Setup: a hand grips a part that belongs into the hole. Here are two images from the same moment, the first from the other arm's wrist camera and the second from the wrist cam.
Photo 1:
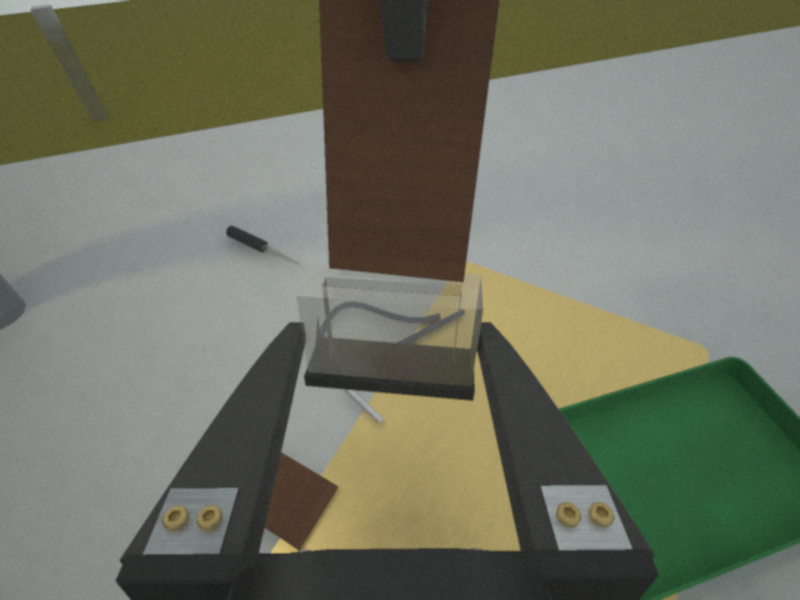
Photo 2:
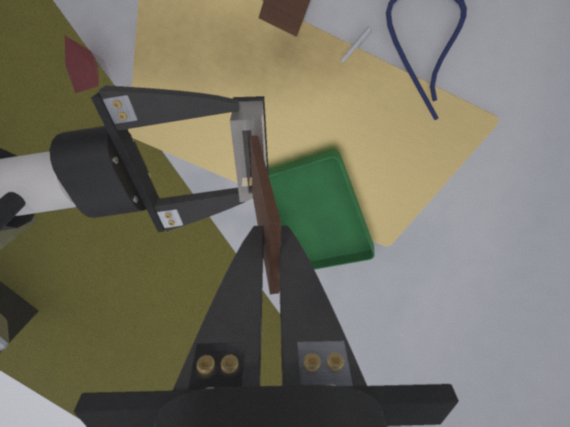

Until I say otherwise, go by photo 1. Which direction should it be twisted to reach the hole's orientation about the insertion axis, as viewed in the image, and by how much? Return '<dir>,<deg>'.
counterclockwise,3

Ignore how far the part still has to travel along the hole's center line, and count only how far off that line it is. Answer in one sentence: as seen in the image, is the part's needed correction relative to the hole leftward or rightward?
Its needed correction is leftward.

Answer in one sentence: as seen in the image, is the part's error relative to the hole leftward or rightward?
Its error is rightward.

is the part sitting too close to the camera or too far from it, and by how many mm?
too far from the camera, 3.4 mm

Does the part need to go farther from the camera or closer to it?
Closer to the camera, by 3.4 mm.

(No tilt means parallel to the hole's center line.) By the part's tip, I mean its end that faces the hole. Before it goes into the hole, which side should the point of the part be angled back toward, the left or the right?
It should be angled back toward the right.

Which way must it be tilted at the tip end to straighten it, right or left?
right

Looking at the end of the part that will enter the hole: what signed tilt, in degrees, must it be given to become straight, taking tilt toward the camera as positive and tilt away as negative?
-8°

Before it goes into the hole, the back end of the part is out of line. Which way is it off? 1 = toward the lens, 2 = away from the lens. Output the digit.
2
